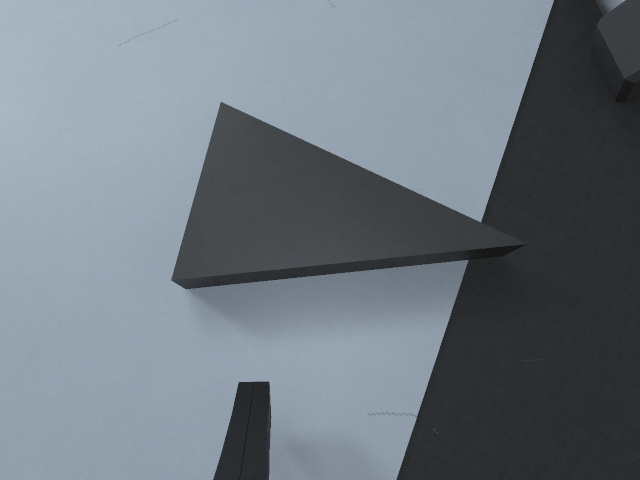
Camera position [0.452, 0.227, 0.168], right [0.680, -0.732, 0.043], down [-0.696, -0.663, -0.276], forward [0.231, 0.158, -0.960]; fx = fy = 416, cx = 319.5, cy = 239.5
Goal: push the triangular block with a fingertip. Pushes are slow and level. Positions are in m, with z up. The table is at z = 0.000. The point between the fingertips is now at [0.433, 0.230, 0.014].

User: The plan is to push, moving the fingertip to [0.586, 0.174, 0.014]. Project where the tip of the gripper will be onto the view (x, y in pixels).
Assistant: [619, 202]

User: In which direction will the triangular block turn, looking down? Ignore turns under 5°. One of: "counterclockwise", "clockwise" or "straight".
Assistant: straight

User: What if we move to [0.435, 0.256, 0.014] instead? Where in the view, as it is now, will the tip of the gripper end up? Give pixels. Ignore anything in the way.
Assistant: [209, 336]

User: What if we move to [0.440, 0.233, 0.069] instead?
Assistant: [241, 380]

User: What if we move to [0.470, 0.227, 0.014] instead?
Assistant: [332, 321]

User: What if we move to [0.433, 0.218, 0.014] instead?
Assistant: [281, 422]
